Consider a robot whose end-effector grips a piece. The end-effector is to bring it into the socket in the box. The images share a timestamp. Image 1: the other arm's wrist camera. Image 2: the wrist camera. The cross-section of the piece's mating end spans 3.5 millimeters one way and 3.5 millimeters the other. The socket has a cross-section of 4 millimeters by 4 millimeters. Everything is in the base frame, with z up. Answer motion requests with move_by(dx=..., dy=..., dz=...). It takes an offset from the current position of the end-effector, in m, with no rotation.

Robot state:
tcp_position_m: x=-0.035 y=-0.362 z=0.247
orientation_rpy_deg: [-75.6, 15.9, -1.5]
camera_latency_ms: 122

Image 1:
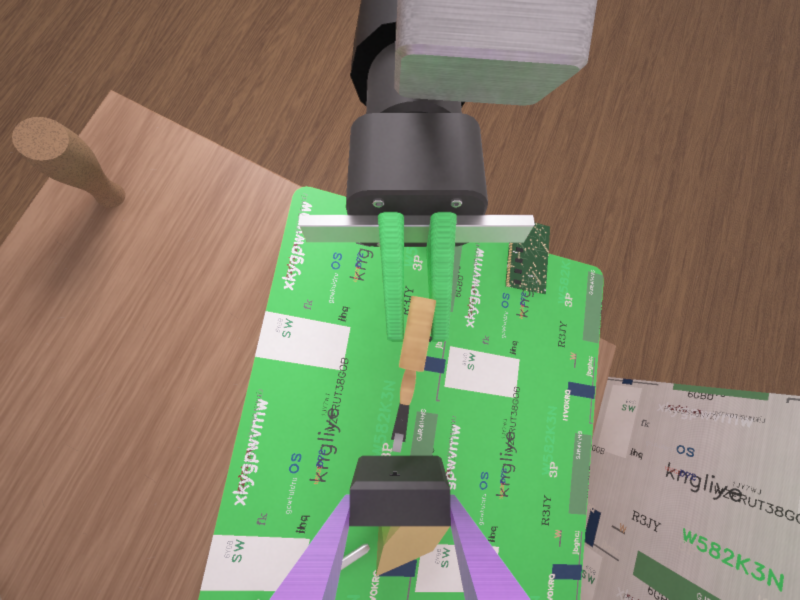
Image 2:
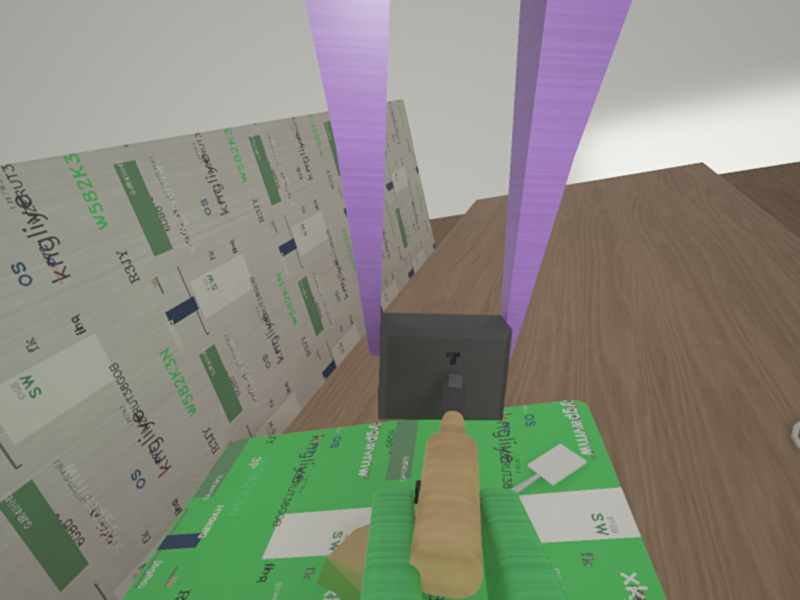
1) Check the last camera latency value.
122 ms
